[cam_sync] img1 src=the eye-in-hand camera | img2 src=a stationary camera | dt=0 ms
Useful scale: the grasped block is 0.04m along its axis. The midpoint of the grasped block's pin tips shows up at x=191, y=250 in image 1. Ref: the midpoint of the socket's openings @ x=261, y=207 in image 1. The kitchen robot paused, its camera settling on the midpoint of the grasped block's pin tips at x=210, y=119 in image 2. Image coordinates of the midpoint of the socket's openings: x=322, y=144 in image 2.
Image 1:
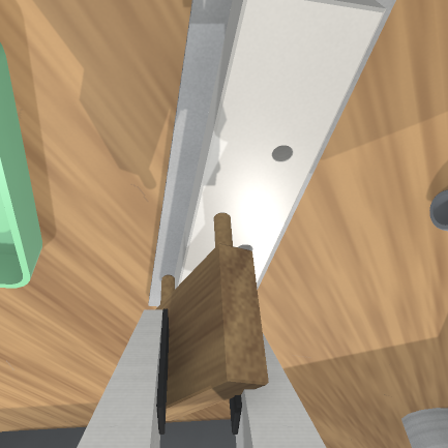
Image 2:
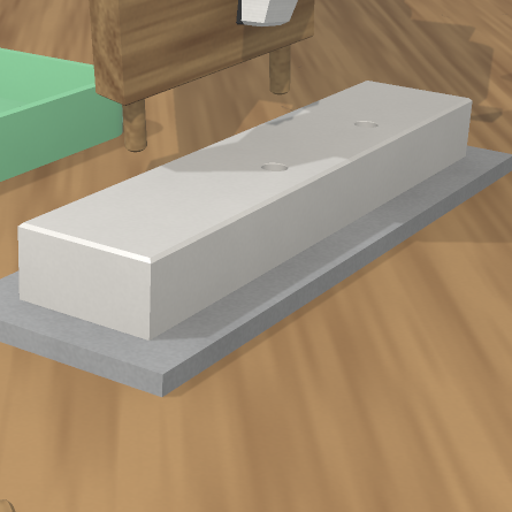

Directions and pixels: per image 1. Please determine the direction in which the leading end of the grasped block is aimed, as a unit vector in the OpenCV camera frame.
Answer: [0.00, -0.75, 0.66]

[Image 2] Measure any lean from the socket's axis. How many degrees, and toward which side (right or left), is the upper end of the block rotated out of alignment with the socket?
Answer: 3° to the left

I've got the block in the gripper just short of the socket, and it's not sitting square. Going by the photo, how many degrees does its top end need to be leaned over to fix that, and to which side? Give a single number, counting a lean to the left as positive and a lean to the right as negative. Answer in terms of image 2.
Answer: -3°

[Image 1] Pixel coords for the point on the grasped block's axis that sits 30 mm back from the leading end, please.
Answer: x=192, y=358

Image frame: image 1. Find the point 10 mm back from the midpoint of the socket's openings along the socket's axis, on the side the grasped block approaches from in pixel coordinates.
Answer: x=266, y=234

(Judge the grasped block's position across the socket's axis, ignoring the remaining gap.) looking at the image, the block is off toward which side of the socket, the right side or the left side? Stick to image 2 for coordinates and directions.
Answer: the left side

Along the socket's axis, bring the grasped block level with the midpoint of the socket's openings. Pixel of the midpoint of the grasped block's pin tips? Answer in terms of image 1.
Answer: x=191, y=235

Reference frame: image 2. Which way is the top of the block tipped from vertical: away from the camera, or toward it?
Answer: toward

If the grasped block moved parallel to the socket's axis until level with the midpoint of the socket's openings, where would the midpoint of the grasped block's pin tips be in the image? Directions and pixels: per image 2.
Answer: x=209, y=145

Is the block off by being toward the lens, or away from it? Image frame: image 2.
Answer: Toward the lens, 4.5 mm.

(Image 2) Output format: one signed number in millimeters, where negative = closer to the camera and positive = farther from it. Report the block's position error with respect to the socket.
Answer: -4.5

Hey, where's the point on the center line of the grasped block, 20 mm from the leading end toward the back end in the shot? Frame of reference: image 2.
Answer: x=208, y=25

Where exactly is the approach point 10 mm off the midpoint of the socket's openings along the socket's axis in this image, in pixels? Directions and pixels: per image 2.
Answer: x=326, y=97

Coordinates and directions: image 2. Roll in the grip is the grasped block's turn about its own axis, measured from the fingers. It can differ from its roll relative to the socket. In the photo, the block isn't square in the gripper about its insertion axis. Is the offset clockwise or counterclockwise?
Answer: Clockwise

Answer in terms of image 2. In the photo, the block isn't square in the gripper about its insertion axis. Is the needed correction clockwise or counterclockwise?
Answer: Counterclockwise

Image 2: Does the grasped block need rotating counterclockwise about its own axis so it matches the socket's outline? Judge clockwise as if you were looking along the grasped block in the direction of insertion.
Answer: yes

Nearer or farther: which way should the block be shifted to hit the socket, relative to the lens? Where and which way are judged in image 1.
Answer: Nearer

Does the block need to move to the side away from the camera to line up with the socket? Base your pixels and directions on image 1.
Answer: No
